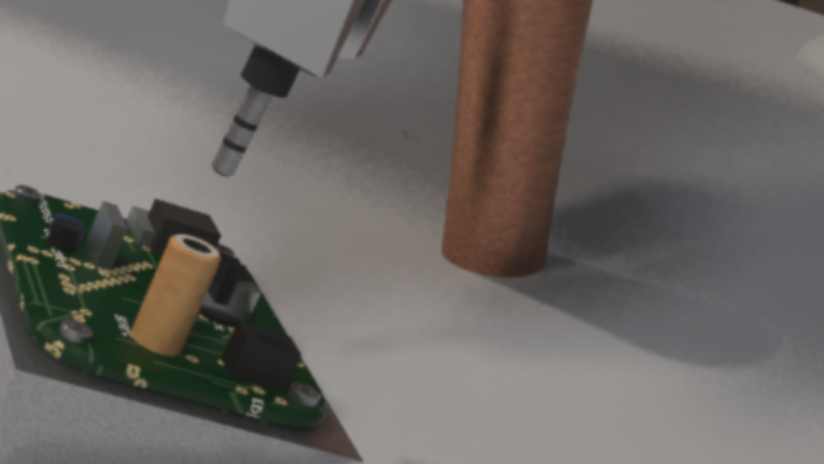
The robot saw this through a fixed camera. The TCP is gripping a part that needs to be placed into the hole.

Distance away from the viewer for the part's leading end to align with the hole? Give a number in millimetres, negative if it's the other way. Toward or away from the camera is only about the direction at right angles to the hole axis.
-8.8

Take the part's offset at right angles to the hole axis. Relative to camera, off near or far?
Far

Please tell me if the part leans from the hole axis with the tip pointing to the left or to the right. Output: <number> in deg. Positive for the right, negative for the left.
-3

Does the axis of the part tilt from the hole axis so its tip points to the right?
no
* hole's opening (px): [196, 246]
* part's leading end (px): [221, 172]
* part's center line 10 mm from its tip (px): [251, 110]
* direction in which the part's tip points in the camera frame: [-0.41, 0.87, 0.26]
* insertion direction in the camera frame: [-0.37, 0.90, 0.22]
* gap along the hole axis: 8.5 mm
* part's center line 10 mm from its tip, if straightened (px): [248, 108]
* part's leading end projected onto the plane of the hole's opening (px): [198, 226]
